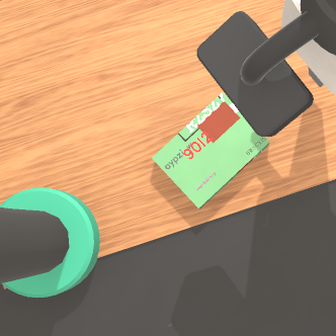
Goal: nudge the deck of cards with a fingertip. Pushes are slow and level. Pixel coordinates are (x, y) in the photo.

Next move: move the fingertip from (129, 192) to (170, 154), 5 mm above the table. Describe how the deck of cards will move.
It slides, and turns clockwise by about 10° (seen from above).
